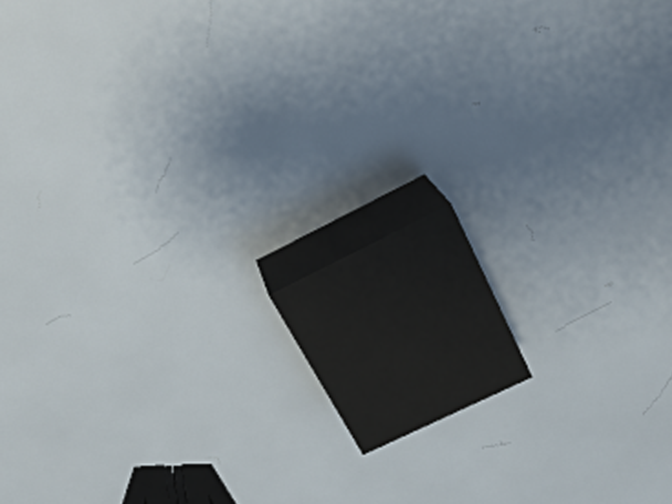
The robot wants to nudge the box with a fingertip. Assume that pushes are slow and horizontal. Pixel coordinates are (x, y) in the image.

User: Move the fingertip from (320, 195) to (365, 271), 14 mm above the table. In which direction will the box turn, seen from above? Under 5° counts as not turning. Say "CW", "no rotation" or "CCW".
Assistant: no rotation

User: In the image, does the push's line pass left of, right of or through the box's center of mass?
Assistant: Through it

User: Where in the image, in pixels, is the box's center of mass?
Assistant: (393, 318)

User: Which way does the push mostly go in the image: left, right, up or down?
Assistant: down
